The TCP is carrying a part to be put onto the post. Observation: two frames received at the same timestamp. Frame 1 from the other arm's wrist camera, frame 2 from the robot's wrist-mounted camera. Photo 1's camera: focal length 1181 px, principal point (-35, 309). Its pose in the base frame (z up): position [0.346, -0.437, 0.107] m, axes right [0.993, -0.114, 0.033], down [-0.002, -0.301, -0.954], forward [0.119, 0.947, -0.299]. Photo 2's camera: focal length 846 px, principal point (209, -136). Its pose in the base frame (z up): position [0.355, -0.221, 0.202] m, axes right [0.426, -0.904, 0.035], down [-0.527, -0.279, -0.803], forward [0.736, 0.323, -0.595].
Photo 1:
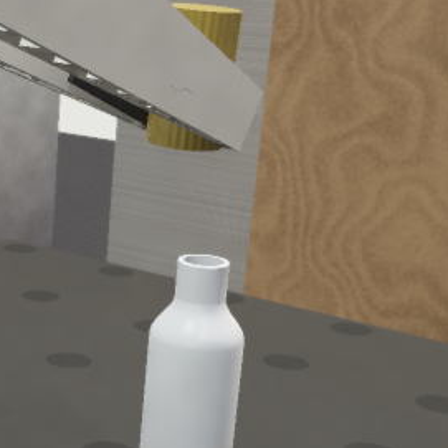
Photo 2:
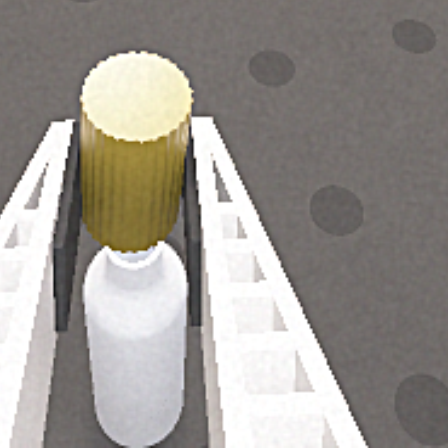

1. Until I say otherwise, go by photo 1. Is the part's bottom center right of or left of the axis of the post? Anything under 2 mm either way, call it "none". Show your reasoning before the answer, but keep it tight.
Bottom at (183, 143), post at (203, 260)
Gap along the axis ≈ 29.1 mm
Pushed straight on, it lands at (172, 266)
Its miss has a component of 30.5 px left
Scale that way ≈ 4.27 px/mm
Offset = 30.5 / 4.27 = 7.1 mm
=> Left
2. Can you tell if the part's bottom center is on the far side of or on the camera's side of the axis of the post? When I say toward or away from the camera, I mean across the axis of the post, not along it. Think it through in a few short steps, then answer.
Photo 1: bottom at (183, 143), post at (203, 260)
Photo 2: bottom at (130, 206), post at (134, 239)
Let g be the gap along the axis, d the offset away from photo 1's camera, and s the offset to the right in photo 1
s ≈ -7.1 mm
In photo 1 it looks 26.3 mm out along the axis: 0.97 g + 0.25 d = 26.3
In photo 2 it looks -0.5 mm across the axis (right is positive): -0.65 d + 0.76 s = -0.5
Solving: g = 29.1 mm, d = -7.5 mm
=> Camera's side
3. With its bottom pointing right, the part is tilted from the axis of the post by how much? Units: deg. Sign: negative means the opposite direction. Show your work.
Bottom at (183, 143)
30 mm back along its center line: (202, 8)
If it were straight, that would be at (195, 7)
The difference has a component of 6.8 px right
At about 4.62 px/mm, that's 6.8 / 4.62 = 1.5 mm
Its upper end leans asin(1.5 / 30) = 3° that way, so its bottom points left
=> -3
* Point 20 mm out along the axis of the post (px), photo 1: (211, 178)
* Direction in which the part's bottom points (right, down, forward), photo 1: [-0.08, 0.94, 0.33]
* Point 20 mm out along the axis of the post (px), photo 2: (132, 183)
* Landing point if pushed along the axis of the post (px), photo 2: (133, 289)
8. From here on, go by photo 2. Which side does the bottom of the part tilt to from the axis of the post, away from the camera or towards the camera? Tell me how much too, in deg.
1° towards
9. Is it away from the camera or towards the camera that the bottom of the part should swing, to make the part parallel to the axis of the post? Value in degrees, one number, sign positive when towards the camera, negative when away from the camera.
-1
